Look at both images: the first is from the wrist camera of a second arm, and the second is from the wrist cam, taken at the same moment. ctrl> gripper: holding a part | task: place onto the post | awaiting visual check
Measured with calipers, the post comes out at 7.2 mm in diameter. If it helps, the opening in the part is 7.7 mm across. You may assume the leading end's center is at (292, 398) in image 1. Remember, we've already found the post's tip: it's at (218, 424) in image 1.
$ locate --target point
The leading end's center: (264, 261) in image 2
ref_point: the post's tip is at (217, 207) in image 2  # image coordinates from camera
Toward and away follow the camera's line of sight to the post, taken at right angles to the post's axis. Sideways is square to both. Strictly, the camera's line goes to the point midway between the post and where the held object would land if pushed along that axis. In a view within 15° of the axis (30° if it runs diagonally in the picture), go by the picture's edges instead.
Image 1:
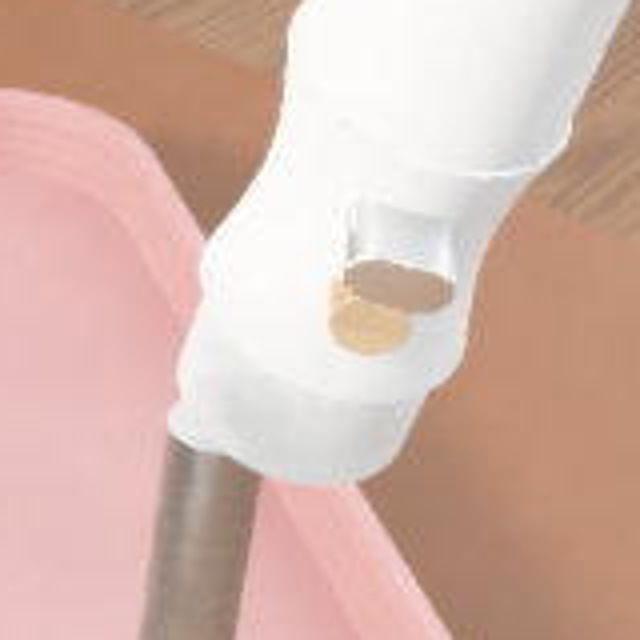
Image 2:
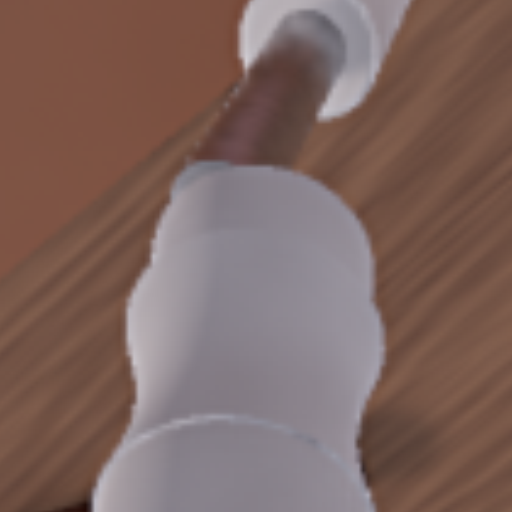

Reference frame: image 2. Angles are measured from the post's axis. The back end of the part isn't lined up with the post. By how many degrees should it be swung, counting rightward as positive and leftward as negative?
-11.7°
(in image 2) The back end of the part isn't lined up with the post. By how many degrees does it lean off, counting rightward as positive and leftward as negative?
+11.7°
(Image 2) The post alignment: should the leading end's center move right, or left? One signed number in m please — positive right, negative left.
-0.0048
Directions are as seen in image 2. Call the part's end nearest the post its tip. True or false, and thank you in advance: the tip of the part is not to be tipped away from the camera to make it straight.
False
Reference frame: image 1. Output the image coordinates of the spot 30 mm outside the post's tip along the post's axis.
(277, 35)
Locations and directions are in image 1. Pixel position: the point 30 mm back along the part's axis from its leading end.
(436, 65)
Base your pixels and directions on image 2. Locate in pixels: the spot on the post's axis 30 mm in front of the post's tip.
(119, 377)
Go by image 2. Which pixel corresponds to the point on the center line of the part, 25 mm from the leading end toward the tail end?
(240, 485)
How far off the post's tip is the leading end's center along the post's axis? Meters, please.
0.0037 m
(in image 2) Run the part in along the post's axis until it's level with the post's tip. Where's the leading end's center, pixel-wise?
(273, 243)
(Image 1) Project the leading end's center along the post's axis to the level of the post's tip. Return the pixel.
(285, 442)
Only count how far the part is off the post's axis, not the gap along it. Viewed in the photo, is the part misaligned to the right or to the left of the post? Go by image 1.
Right
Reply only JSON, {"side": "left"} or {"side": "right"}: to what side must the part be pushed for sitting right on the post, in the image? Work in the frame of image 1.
{"side": "left"}
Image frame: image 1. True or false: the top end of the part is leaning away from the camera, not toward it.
False
